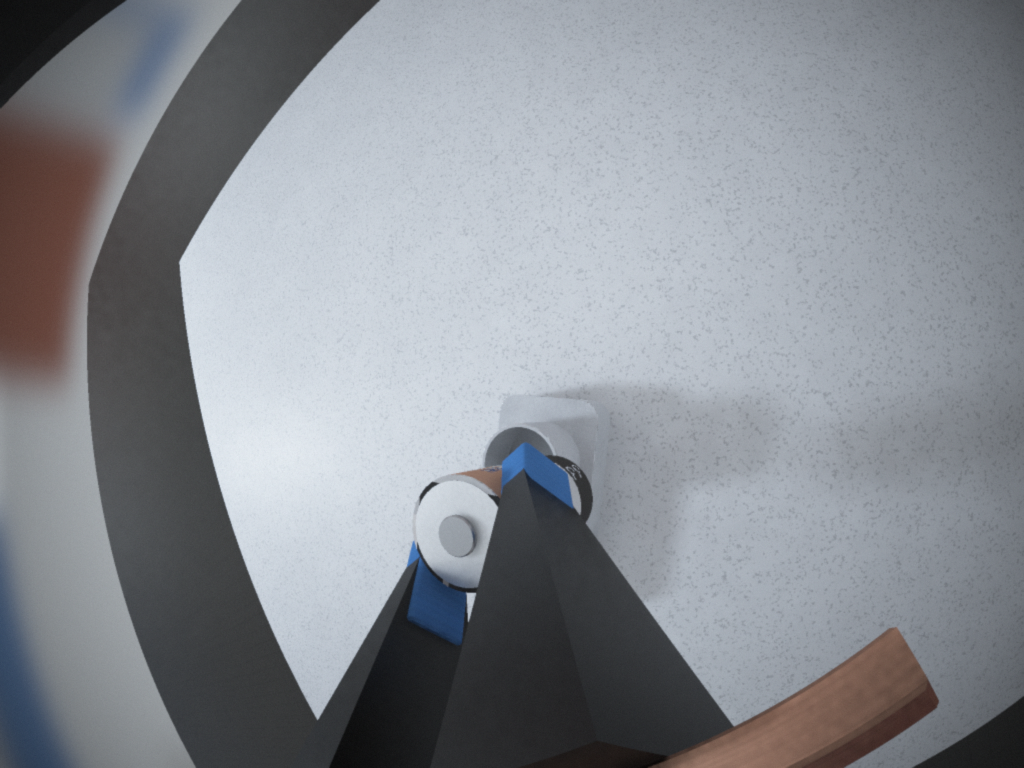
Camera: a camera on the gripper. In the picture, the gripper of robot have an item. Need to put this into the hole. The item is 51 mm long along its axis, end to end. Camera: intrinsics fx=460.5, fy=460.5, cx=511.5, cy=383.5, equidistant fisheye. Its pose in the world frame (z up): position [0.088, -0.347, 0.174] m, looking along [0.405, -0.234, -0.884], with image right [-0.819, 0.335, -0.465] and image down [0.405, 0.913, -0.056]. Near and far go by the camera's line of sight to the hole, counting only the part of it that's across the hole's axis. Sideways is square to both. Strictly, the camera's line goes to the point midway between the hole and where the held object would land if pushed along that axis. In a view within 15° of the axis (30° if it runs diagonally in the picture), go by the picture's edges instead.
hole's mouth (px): [518, 466]
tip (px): [552, 497]
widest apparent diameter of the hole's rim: 79 px
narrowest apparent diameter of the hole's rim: 70 px
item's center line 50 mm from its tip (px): [459, 535]
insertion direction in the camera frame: [0.46, 0.06, 0.88]
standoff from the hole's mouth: 10 mm
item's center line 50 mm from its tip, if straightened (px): [459, 535]
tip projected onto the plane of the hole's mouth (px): [564, 492]
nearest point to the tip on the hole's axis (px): [503, 469]

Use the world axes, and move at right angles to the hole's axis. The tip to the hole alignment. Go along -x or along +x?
+x

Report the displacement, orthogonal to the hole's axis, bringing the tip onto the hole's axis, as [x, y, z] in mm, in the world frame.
[12.6, -13.3, 0.0]

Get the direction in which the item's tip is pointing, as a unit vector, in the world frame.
[0.00, 0.00, -1.00]

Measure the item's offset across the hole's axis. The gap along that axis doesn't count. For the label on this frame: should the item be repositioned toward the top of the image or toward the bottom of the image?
Top

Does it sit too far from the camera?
No.

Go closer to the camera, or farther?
Farther.
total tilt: 0.0 degrees
